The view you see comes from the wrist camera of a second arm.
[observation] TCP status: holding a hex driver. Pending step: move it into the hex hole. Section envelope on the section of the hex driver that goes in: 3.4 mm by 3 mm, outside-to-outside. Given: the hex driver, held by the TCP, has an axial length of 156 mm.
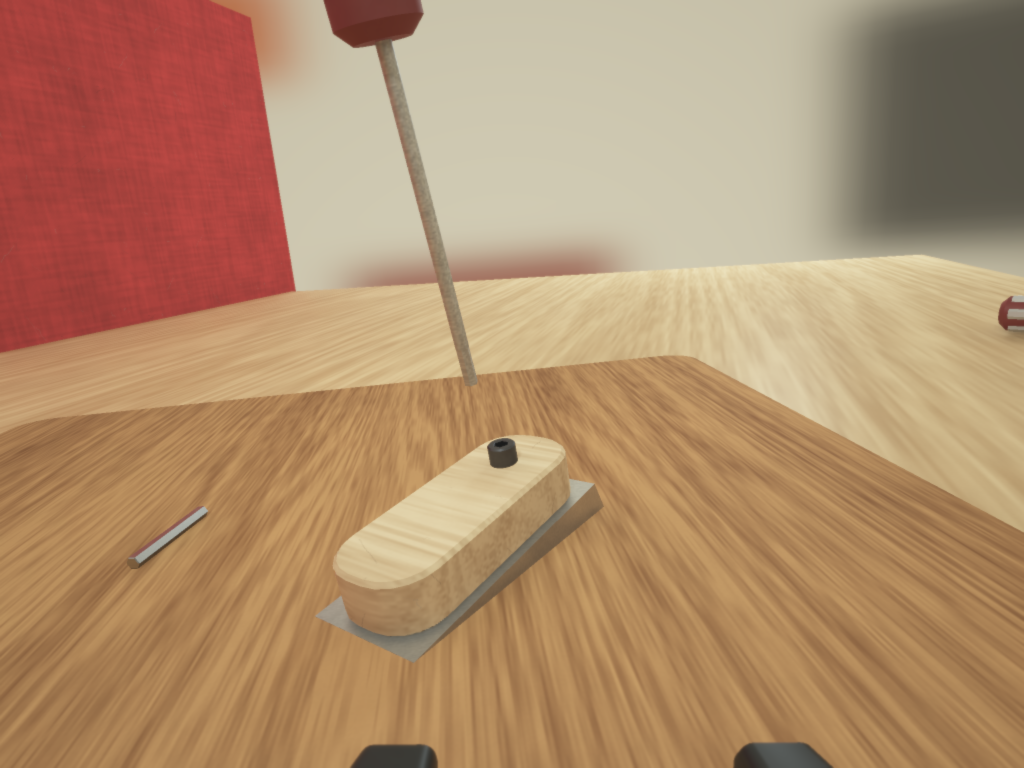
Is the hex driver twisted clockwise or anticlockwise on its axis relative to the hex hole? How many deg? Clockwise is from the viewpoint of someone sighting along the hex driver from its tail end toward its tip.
Hard to tell from this view: probably between 23° clockwise and 12° anticlockwise. I'd look again from closer, or from another side.

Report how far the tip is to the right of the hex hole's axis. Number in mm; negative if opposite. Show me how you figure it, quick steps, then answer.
Tip at [471, 383], hex hole at [500, 443]
Gap along the axis ≈ 15.8 mm
Pushed straight in, it lands at [482, 440]
Its miss has a component of 17.8 px to the left
Scale that way ≈ 3.91 px/mm
Offset = 17.8 / 3.91 = 4.6 mm
=> -4.6

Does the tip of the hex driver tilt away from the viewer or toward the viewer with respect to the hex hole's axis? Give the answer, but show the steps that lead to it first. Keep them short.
If it were straight, the hex driver would be seen about 71° from end-on
It's seen about 66° from end-on
Its tail end leans 71 - 66 = 5° toward the viewer, so its tip points away from the viewer
=> Away

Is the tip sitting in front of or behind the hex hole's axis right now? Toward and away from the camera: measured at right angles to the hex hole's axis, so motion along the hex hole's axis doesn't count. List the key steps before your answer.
Tip at [471, 383], hex hole at [500, 443]
Gap along the axis ≈ 15.8 mm
Pushed straight in, it lands at [482, 440]
Its miss has a component of 6.3 px away from the viewer
Scale that way ≈ 1.62 px/mm
Offset = 6.3 / 1.62 = 3.9 mm
=> Behind

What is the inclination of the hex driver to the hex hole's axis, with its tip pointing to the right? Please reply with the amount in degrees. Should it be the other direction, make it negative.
3

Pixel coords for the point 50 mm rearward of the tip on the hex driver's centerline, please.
[419, 180]

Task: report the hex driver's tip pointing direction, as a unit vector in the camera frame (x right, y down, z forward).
[0.20, 0.88, 0.43]
